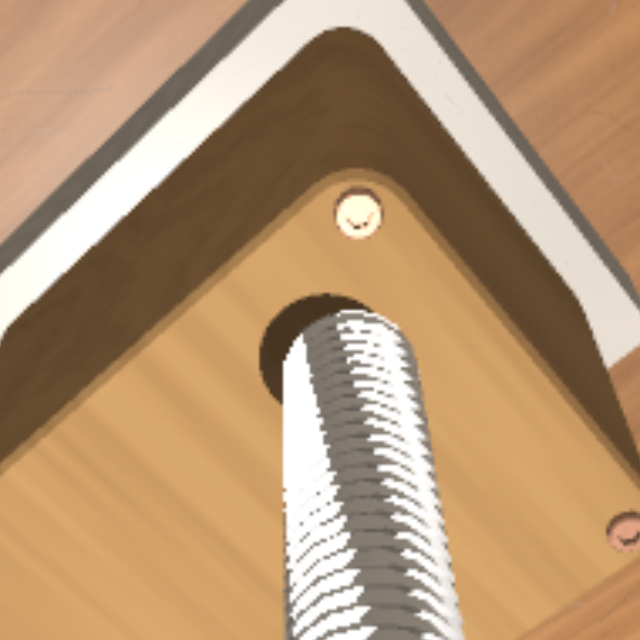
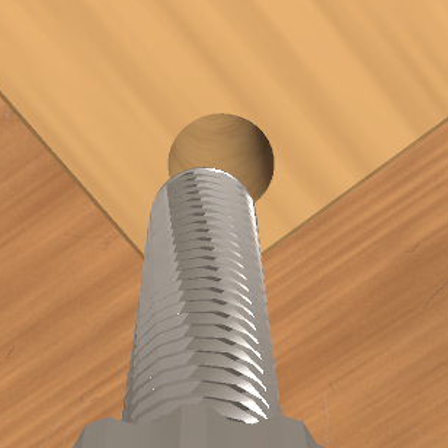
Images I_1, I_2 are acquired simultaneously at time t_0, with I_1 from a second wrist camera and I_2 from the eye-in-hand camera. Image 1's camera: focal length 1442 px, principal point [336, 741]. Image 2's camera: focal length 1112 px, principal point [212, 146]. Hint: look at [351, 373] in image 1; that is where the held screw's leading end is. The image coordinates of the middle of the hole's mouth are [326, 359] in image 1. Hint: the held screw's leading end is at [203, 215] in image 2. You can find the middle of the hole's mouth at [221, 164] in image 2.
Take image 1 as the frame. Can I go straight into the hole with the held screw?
Not yet. Shift the held screw 2.9 mm left and 3.8 mm away from the camera. Then slide it straight in.
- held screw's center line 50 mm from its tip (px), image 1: [371, 614]
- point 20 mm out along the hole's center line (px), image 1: [328, 433]
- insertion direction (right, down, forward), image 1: [-0.02, -0.63, 0.78]
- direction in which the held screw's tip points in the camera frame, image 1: [-0.03, -0.63, 0.78]
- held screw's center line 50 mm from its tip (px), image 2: [201, 379]
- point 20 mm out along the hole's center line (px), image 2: [224, 208]
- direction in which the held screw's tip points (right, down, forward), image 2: [0.00, -0.29, 0.96]
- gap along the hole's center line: 12.6 mm
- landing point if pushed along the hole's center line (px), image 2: [203, 187]
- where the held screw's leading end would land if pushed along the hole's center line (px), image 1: [348, 329]
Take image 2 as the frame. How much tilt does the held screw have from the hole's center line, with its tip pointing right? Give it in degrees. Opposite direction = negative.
0
